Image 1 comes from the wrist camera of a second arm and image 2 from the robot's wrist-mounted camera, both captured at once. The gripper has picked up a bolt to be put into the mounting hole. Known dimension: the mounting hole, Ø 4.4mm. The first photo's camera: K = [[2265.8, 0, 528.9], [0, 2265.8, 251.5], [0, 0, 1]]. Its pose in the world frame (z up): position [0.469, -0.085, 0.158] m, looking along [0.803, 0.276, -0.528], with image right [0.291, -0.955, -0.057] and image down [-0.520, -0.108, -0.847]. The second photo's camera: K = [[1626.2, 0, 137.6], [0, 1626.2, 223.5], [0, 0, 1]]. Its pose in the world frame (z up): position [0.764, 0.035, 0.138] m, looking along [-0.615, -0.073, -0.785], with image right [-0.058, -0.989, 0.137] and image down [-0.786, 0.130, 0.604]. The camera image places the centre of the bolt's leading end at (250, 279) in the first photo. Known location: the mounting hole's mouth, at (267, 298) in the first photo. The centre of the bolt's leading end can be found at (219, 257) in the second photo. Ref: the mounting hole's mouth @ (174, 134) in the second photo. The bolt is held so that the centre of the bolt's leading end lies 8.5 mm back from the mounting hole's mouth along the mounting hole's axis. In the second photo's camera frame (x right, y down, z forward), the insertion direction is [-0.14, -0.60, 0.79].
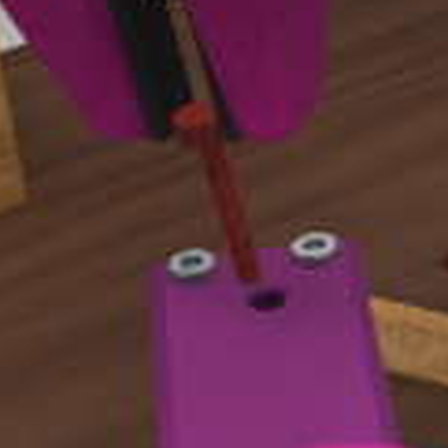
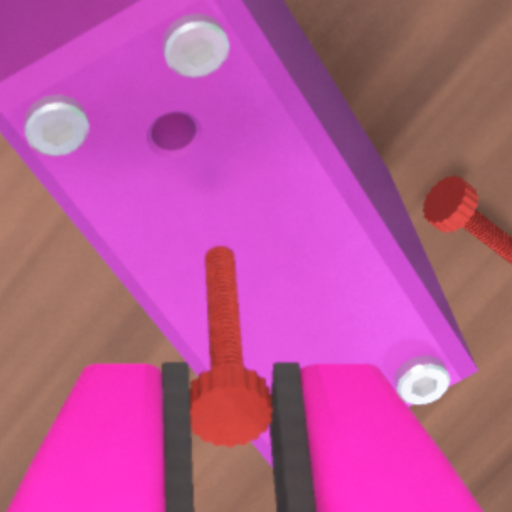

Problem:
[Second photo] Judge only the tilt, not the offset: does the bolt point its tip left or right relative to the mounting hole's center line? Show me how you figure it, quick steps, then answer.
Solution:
Tip at (219, 257)
20 mm back along its center line: (229, 404)
If it were straight, that would be at (261, 402)
The difference has a component of 31.4 px left
At about 11.77 px/mm, that's 31.4 / 11.77 = 2.7 mm
Its back end leans asin(2.7 / 20) = 8° that way, so its tip points right
Final answer: Right
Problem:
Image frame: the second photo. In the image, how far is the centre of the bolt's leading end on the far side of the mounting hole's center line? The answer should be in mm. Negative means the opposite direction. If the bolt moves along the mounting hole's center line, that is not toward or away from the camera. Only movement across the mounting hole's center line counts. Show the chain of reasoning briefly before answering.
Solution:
The second photo: tip at (219, 257), mounting hole at (174, 134)
The first photo: tip at (250, 279), mounting hole at (267, 298)
Let g be the gap along the axis, d the offset away from the second photo's camera, and s the offset to the right in the second photo
s ≈ 1.0 mm
In the second photo it looks 12.3 mm out along the axis: 0.58 g + 0.81 d = 12.3
In the first photo it looks 2.4 mm out along the axis: 0.84 g - 0.51 d - 0.15 s = 2.4
Solving: g = 8.5 mm, d = 9.1 mm
Final answer: 9.1
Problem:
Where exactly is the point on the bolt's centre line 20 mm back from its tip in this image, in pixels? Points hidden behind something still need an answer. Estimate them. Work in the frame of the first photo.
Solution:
(206, 124)
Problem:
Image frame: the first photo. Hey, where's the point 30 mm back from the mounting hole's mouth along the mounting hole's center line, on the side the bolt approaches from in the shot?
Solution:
(235, 75)
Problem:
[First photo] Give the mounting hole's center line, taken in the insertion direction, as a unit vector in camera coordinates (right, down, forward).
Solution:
[0.06, 0.85, 0.53]
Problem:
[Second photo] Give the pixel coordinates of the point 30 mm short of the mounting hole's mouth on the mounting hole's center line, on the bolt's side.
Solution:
(231, 342)
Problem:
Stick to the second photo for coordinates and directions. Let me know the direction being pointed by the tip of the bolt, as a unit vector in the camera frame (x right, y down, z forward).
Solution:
[0.00, -0.61, 0.79]
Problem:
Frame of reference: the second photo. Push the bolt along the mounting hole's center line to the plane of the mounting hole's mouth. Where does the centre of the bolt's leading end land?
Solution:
(204, 203)
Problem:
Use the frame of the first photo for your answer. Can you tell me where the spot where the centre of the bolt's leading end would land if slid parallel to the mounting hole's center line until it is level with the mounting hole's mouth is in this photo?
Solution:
(259, 341)
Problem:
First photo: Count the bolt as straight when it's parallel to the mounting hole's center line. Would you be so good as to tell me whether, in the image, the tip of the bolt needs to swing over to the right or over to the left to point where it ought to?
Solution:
It needs to swing 7° over to the left.
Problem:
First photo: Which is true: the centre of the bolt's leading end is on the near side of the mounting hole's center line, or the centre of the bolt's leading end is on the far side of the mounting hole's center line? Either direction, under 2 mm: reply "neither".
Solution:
Near side
